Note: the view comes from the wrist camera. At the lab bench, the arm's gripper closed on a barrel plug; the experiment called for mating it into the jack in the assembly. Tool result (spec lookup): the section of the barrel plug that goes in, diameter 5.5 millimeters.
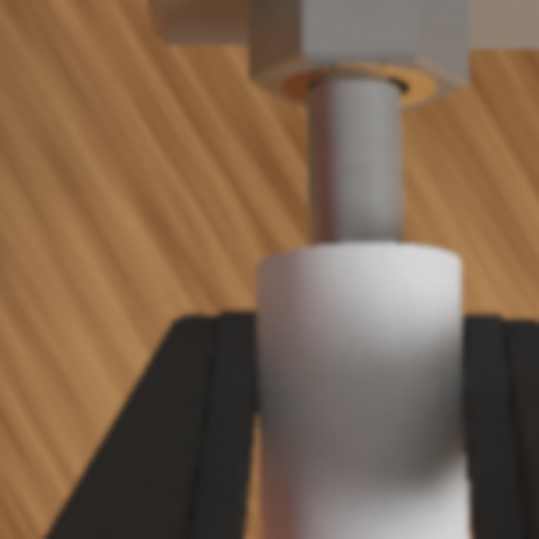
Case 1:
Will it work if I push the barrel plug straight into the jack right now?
No. Shift the barrel plug 2.3 mm further from the camera. Then guide it straight in.
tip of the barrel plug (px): [353, 79]
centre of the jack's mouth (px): [359, 87]
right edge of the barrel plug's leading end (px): [386, 79]
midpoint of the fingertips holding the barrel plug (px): [360, 347]
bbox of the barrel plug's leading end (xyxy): [320, 70, 385, 88]
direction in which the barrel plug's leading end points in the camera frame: [-0.02, -0.99, 0.16]
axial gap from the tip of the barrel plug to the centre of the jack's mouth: 0.2 mm
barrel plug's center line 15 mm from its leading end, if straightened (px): [352, 332]
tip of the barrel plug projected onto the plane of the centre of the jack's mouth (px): [353, 76]
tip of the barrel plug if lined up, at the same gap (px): [359, 90]
